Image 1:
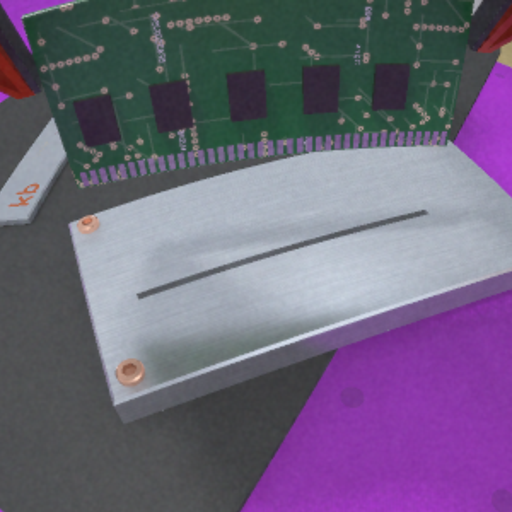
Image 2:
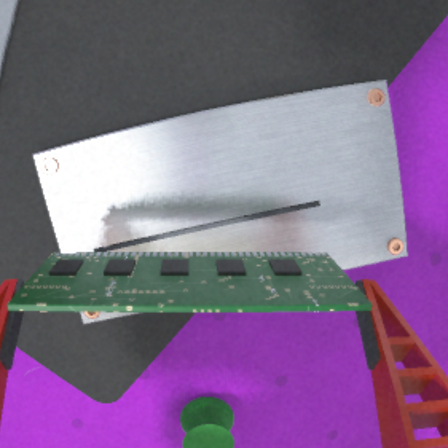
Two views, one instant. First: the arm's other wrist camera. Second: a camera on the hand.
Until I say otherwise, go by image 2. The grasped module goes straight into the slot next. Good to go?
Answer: No. Twist the grasped module 13 degrees counterclockwise, as seen from its tail end. Move the grasped module 5.6 mm right and 1.2 mm up in the image. Then push it straight in.
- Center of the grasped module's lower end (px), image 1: (268, 155)
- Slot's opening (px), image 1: (294, 246)
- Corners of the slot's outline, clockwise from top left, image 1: (141, 292), (421, 210), (425, 215), (144, 297)
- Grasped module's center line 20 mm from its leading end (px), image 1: (264, 68)
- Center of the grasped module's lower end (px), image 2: (189, 254)
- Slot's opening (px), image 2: (206, 226)
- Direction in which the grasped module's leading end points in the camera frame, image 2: [0.00, -0.33, 0.94]
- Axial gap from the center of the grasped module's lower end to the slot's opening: 28.5 mm
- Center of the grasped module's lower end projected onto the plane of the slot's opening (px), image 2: (189, 229)
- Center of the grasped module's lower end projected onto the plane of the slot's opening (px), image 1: (272, 252)
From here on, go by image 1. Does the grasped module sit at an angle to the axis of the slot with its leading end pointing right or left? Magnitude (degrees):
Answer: 0 degrees
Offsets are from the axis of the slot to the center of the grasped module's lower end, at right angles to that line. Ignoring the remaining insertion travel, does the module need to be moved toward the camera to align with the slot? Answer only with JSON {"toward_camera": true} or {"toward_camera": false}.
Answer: {"toward_camera": false}
